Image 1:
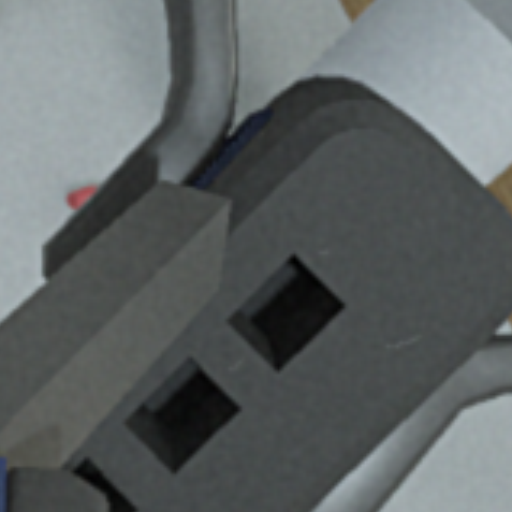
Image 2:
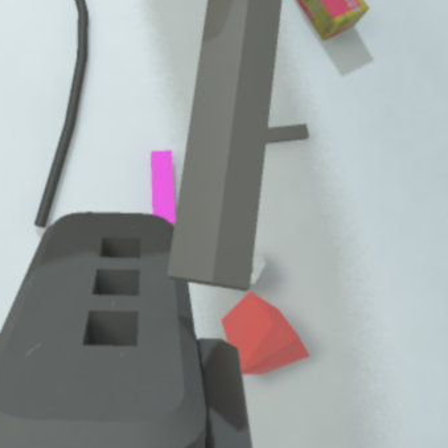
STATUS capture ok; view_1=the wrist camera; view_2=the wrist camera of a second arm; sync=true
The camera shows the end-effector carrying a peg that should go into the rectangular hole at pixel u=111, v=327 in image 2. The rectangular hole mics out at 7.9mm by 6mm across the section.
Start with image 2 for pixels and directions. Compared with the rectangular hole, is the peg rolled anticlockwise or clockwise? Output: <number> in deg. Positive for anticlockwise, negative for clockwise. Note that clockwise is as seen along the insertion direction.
35

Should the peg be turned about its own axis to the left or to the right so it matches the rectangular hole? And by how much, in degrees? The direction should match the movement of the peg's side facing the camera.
left, 35°

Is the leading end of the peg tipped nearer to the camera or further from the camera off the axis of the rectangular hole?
nearer

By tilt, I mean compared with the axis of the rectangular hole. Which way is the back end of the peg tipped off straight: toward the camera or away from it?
The back end is tipped away from the camera.

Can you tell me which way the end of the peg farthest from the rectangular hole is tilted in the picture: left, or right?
Right
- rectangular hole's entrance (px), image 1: (285, 313)
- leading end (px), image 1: (192, 232)
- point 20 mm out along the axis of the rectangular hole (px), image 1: (311, 382)
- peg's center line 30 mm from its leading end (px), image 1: (18, 405)
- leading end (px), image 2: (207, 285)
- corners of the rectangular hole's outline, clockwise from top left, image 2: (89, 310), (138, 311), (137, 346), (82, 345)
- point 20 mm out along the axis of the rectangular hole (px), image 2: (114, 157)
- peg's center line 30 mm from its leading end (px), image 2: (239, 40)
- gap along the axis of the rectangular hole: 5.3 mm
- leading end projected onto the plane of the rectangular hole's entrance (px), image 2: (205, 328)
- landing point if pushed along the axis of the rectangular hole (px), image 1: (190, 220)

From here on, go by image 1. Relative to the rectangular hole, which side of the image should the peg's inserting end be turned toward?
Left

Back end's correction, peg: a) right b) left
a

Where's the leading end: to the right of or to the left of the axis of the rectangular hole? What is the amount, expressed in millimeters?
left, 7.7 mm
